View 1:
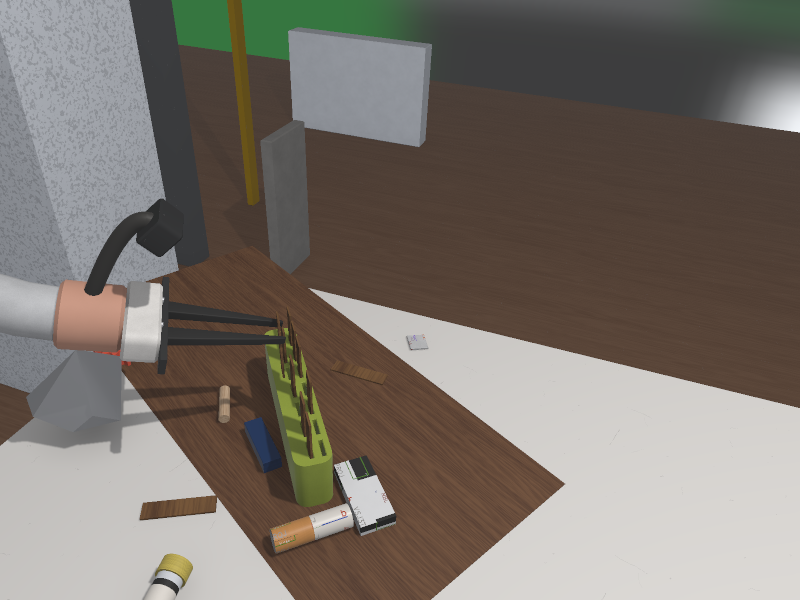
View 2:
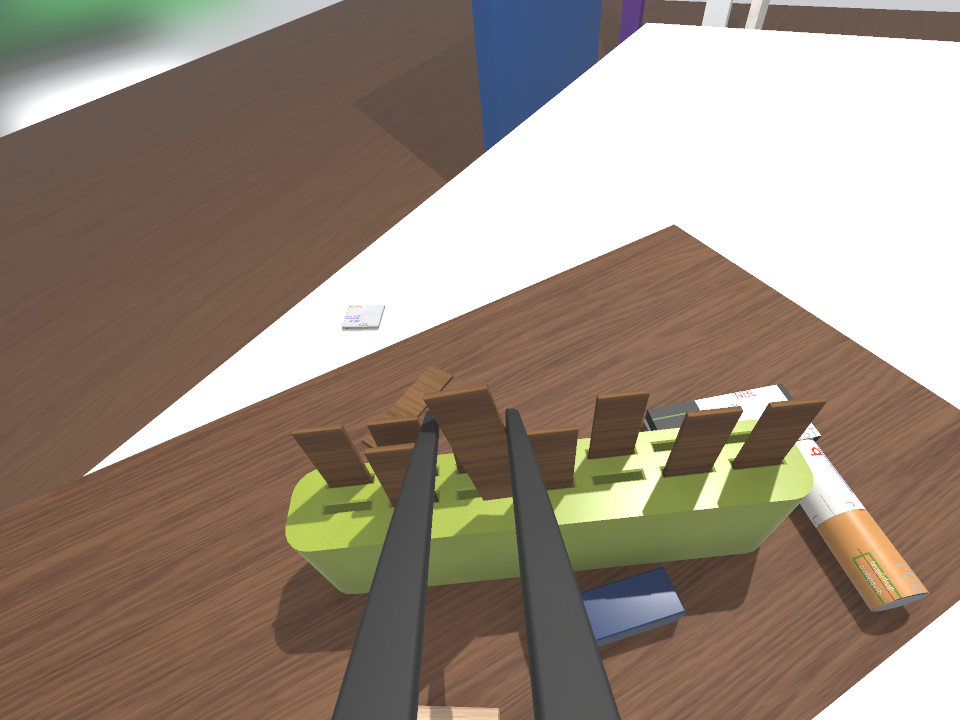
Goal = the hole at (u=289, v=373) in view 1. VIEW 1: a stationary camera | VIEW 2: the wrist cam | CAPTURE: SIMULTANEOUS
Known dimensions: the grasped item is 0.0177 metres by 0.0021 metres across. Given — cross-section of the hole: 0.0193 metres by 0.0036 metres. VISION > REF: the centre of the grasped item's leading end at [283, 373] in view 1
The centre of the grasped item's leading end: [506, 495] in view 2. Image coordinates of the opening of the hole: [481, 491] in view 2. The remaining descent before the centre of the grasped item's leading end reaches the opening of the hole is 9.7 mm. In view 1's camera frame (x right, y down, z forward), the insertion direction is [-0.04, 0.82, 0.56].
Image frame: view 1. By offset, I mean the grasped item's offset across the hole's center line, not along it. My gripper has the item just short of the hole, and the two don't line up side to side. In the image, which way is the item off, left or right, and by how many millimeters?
Left, 6.0 mm

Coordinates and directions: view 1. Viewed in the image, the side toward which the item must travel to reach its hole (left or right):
Right

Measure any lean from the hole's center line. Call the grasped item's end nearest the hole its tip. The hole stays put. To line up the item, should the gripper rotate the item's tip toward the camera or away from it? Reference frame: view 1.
Rotate the tip 9° away from the camera.

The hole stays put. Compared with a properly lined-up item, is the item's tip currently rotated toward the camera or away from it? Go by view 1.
The tip is rotated 9° toward the camera.

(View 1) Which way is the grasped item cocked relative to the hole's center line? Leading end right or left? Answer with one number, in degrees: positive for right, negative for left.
1

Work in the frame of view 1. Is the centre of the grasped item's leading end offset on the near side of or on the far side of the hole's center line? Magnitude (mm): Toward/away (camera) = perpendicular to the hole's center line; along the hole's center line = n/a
near side, 10.6 mm

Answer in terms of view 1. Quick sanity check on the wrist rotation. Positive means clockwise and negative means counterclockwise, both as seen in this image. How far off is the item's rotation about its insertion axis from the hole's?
3°

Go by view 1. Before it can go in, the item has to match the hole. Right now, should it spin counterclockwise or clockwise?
counterclockwise
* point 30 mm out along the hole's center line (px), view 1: [287, 350]
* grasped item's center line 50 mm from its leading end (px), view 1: [278, 329]
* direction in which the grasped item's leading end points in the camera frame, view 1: [0.00, 0.90, 0.43]
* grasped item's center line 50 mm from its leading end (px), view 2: [470, 422]
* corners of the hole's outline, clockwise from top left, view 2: [457, 490], [505, 485], [506, 493], [457, 498]
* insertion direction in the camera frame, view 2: [0.10, 0.66, 0.75]
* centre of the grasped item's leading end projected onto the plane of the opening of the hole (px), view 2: [508, 506]
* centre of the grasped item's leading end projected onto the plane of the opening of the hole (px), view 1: [283, 380]
